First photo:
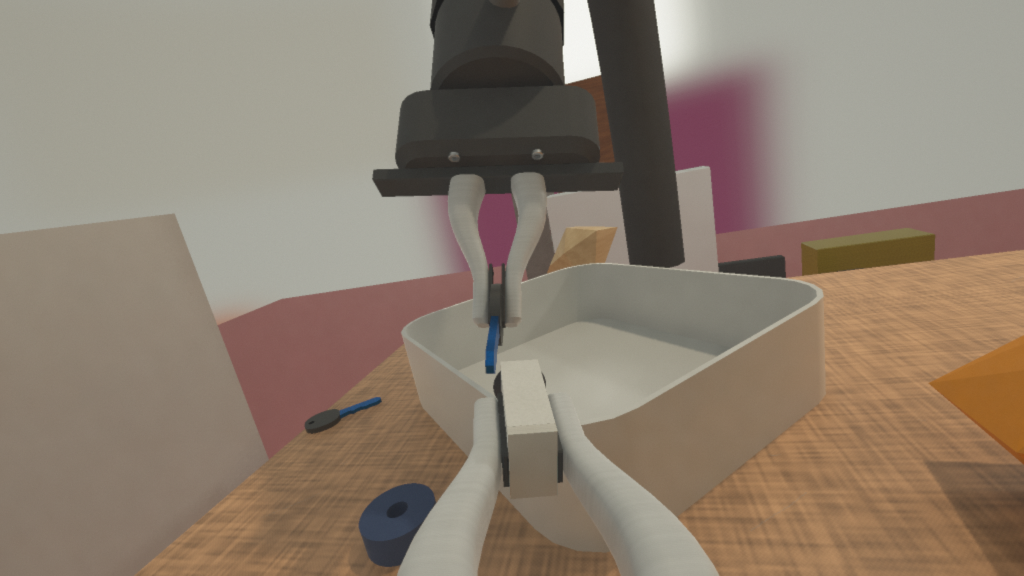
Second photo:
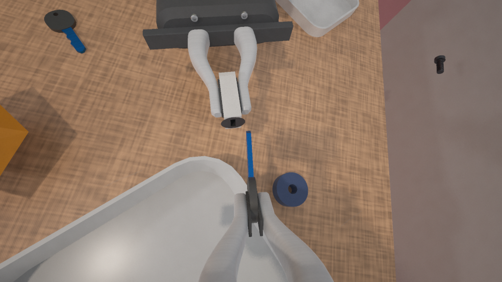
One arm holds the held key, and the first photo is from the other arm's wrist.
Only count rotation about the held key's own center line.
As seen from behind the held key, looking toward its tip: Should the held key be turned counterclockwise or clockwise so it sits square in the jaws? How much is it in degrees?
0.0°

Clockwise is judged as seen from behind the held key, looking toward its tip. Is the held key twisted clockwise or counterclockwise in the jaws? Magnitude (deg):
0.0°
